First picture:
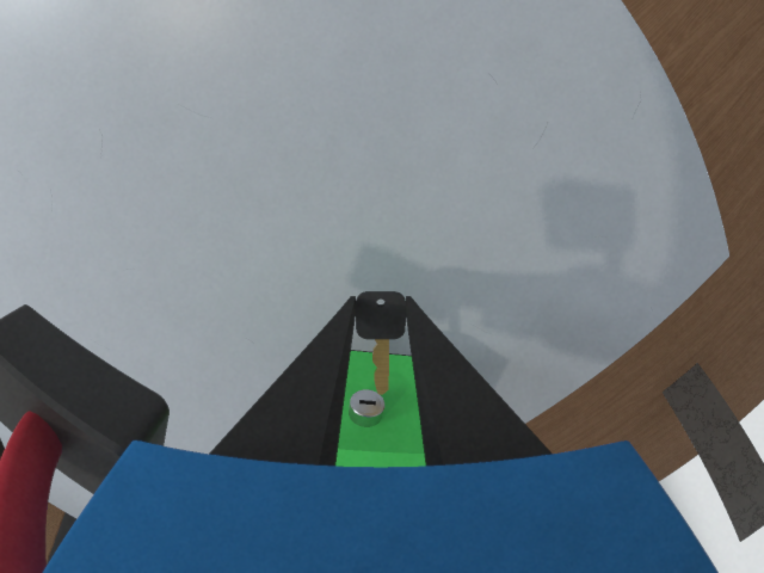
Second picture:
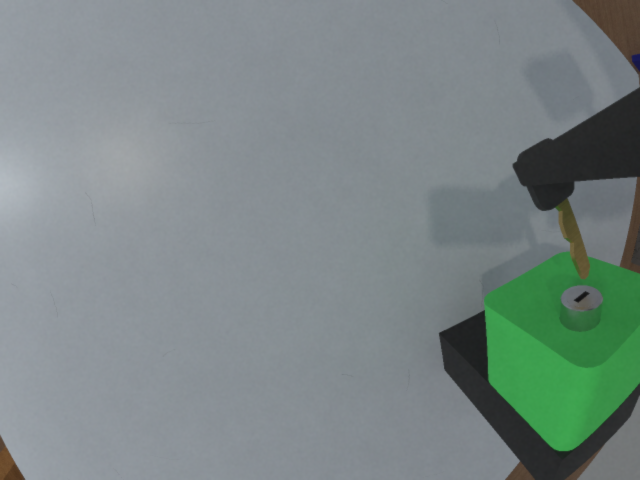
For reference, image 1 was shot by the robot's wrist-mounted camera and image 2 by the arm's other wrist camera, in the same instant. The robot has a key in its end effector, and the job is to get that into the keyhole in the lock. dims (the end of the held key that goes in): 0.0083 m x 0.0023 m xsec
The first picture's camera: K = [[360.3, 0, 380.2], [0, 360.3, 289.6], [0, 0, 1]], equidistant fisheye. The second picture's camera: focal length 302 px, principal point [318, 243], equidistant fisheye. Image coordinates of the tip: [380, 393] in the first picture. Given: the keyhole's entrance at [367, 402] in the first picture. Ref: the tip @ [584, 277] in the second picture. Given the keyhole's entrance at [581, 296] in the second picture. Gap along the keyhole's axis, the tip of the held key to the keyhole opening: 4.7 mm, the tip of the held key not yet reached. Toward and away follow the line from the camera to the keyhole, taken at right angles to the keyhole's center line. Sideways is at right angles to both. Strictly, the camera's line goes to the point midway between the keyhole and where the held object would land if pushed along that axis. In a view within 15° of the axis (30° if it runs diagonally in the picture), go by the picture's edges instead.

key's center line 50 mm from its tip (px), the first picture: [380, 306]
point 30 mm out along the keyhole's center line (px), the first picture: [375, 364]
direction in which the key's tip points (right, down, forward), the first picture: [0.00, 0.94, 0.33]
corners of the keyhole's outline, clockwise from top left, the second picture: [573, 300], [585, 291], [590, 293], [578, 302]
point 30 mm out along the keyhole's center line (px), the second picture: [582, 224]
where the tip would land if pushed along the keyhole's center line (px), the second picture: [584, 287]
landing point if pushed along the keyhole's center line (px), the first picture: [379, 398]
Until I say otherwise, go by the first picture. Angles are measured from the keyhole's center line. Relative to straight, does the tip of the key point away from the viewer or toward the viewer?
toward
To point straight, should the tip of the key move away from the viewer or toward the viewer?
away
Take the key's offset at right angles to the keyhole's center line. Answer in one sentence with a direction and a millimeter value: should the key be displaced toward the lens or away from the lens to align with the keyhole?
It should be displaced 4.6 mm toward the lens.
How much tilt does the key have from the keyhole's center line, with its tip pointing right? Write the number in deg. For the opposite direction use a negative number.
11
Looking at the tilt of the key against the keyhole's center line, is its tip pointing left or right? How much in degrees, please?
right, 11°
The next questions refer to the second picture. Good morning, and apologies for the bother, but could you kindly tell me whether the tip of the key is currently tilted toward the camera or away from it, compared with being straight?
Toward
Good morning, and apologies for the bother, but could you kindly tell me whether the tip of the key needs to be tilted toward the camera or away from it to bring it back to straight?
Away
